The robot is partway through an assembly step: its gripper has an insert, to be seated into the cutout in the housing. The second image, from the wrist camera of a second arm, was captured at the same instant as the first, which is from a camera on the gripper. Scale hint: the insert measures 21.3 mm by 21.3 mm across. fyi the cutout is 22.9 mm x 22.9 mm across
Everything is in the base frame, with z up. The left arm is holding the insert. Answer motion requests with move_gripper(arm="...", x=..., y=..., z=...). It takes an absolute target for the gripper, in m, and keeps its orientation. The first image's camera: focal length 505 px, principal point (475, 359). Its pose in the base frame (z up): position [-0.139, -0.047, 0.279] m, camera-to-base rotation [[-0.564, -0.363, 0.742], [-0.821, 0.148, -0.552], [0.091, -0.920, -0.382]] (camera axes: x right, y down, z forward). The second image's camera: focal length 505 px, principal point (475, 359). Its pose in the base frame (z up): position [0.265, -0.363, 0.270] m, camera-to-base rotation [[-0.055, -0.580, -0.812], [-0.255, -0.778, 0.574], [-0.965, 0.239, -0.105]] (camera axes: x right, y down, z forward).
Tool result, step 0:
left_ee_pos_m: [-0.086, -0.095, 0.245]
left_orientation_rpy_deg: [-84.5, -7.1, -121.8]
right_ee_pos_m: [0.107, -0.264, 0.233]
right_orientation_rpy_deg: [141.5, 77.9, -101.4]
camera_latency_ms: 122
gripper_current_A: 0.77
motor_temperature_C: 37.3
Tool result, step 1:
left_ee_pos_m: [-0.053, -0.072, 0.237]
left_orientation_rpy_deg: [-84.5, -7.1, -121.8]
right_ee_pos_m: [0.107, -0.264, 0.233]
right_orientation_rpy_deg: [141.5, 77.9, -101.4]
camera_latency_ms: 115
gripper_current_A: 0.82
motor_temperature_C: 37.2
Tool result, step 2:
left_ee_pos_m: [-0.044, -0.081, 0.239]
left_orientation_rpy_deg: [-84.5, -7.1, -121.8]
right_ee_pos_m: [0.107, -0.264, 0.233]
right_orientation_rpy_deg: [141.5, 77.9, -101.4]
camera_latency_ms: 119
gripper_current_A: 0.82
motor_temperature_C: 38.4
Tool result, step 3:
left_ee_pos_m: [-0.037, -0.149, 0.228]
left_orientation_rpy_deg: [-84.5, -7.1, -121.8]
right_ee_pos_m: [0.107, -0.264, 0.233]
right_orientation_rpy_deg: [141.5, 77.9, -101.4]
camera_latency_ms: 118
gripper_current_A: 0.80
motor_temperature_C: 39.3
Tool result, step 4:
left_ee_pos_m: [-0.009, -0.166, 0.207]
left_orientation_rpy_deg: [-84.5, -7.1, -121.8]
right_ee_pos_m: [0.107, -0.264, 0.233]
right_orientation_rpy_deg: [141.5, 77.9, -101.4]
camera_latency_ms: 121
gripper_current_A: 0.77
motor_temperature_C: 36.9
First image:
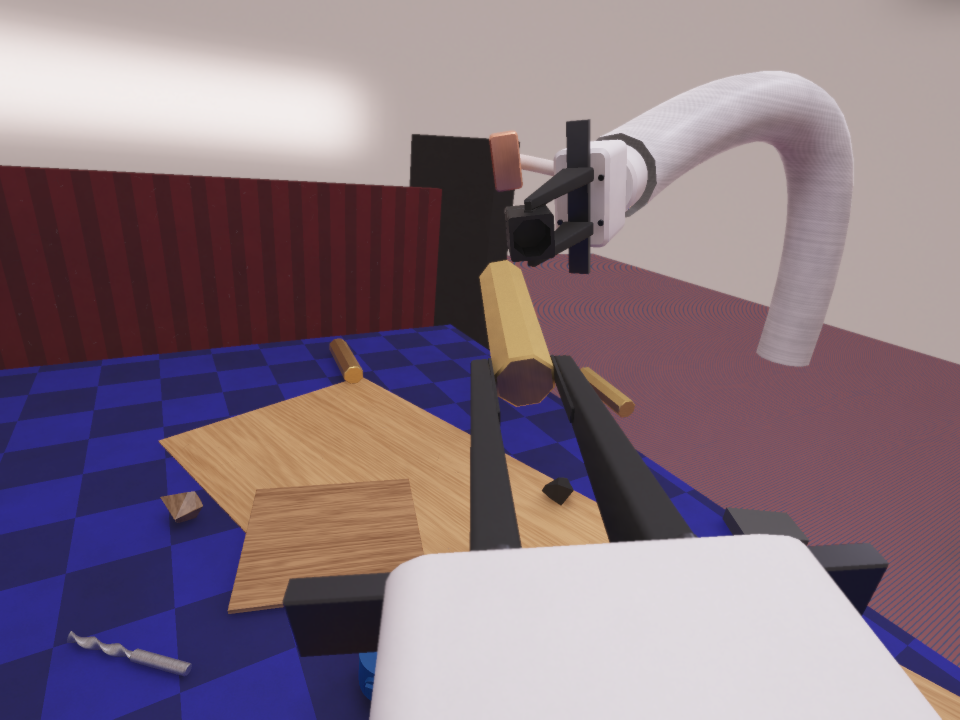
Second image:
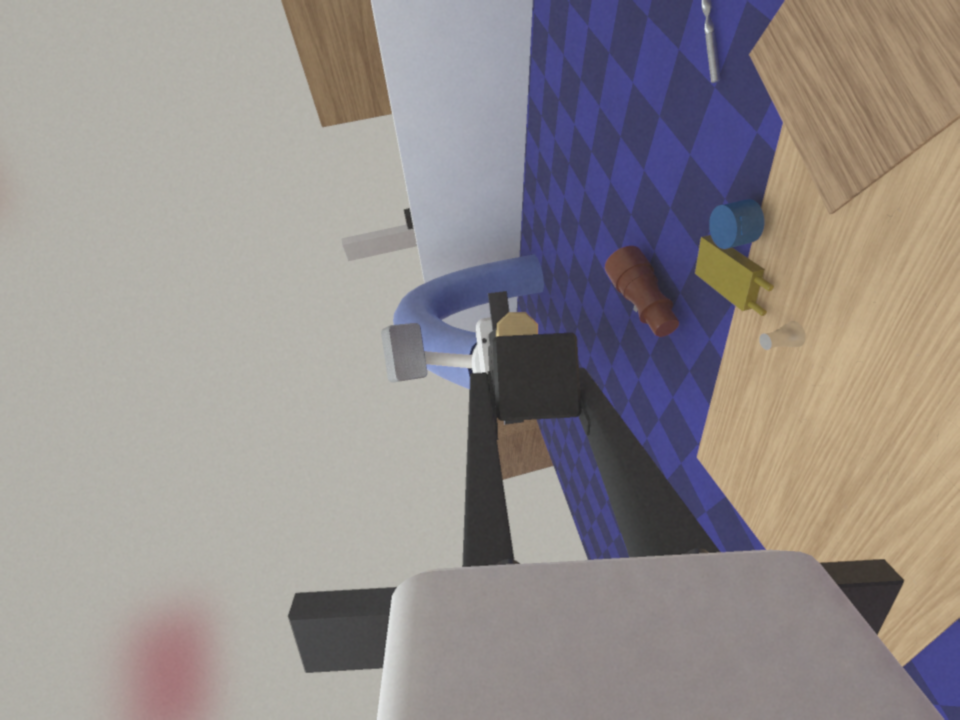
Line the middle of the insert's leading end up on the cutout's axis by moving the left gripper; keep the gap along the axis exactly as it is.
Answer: move_gripper(arm="left", x=-0.022, y=-0.184, z=0.216)
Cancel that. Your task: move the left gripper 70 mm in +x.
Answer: move_gripper(arm="left", x=0.061, y=-0.166, z=0.207)
